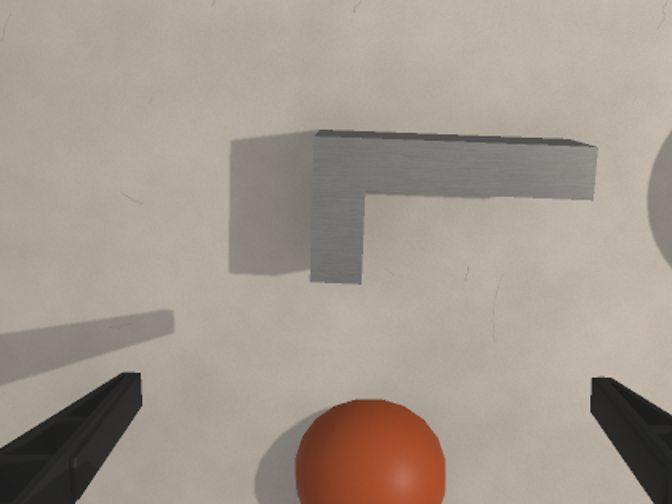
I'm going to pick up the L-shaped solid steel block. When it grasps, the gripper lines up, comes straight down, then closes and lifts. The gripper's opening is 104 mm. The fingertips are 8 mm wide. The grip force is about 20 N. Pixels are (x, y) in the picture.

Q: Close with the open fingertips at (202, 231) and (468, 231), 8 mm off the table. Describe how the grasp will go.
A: It's held firmly, and lifts cleanly.
